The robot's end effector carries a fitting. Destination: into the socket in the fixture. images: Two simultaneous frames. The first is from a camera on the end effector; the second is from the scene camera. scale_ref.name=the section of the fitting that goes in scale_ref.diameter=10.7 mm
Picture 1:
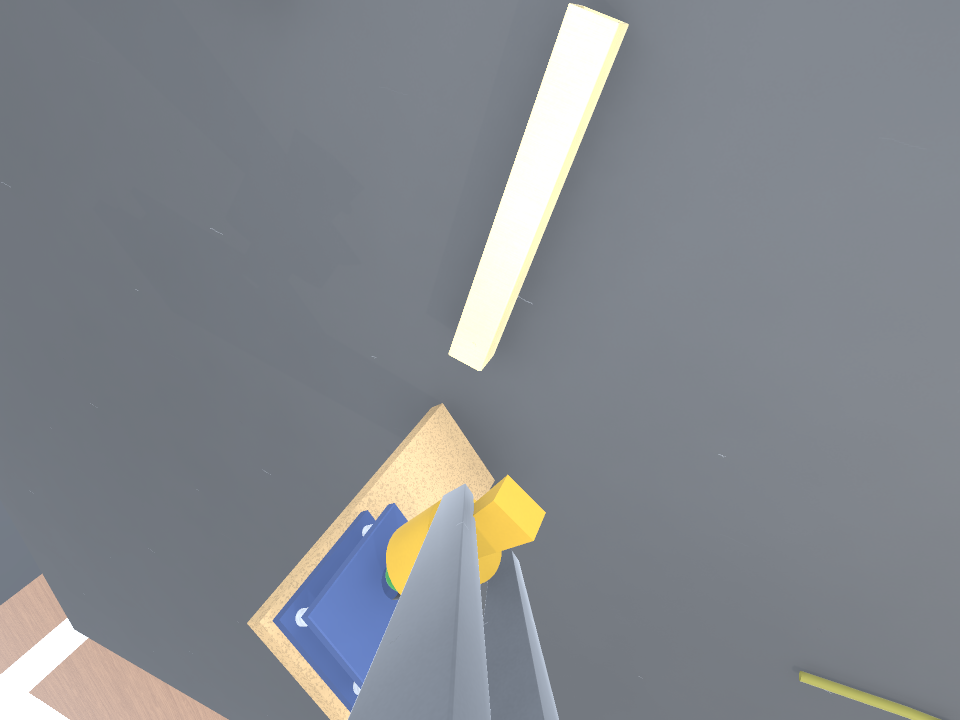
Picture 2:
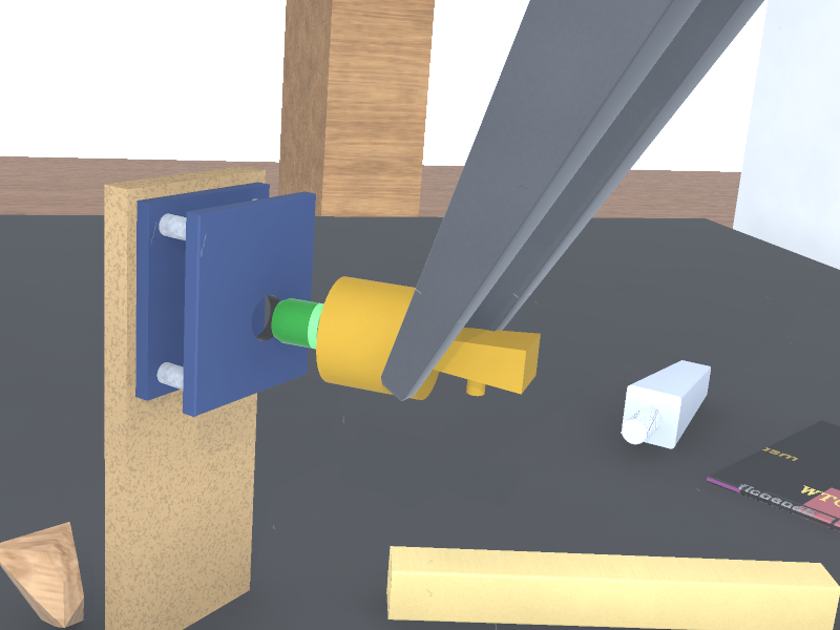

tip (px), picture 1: [397, 576]
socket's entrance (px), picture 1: [395, 580]
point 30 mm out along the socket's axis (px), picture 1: [464, 570]
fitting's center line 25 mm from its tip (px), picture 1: [441, 551]
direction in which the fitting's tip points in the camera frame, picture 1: [-0.60, 0.53, 0.60]
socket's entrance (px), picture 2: [267, 318]
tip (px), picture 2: [279, 319]
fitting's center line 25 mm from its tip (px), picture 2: [378, 336]
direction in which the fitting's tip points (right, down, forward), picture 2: [-0.95, -0.16, 0.28]
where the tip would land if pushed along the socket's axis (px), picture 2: [271, 317]
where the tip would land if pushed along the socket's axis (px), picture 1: [392, 577]

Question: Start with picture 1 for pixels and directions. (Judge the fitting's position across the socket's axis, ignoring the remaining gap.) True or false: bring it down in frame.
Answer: True

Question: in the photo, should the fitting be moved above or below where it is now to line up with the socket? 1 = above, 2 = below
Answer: 2

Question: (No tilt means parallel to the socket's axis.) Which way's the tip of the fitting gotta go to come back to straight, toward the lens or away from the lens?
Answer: Toward

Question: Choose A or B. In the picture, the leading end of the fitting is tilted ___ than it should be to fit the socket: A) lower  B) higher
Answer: A

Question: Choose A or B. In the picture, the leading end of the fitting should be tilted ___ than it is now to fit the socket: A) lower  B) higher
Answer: B

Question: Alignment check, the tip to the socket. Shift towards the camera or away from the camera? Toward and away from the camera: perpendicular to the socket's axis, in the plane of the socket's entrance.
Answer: away

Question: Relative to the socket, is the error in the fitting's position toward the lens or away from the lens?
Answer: Toward the lens

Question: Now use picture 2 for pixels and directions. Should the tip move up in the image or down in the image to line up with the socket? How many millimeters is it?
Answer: 0.5 mm down
